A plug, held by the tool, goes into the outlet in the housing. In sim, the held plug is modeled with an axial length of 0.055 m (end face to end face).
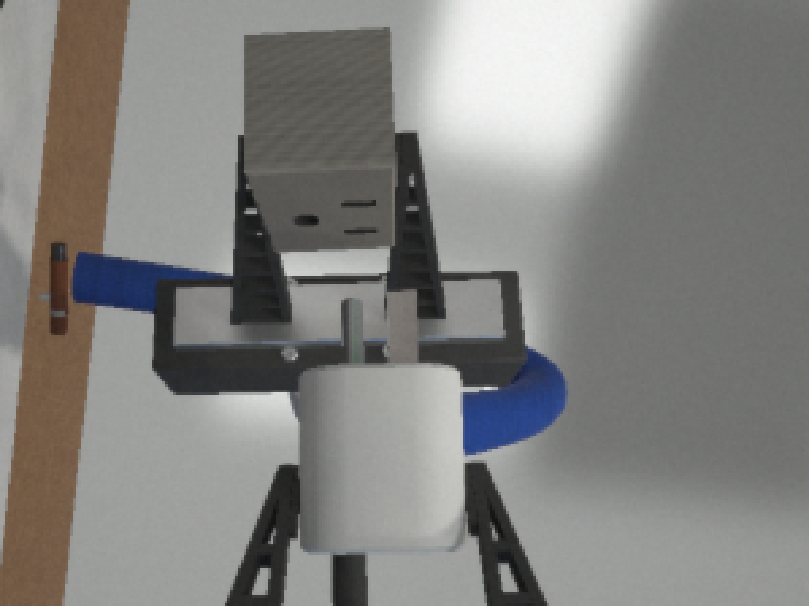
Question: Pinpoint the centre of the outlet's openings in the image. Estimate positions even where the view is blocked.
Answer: (334, 219)
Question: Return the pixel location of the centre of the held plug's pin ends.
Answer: (377, 299)
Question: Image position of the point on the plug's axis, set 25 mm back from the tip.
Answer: (380, 410)
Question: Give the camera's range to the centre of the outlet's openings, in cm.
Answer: 15.5 cm
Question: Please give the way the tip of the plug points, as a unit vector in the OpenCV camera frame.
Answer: [-0.02, -0.99, 0.16]
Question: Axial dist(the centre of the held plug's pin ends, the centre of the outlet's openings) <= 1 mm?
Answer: No
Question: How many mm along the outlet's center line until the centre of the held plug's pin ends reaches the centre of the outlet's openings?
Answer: 12 mm
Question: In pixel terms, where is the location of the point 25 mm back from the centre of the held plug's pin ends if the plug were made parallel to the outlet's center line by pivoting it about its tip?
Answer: (382, 409)
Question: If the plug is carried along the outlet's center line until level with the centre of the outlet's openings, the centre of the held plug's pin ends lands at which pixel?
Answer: (376, 248)
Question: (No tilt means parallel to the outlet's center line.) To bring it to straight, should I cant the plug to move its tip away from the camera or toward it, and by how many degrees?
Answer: Tip away from the camera, 3°
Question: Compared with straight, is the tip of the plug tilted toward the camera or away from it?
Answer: The tip is tilted 3° toward the camera.
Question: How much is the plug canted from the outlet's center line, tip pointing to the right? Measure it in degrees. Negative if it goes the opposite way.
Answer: +1
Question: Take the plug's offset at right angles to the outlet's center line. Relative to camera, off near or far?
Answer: Far
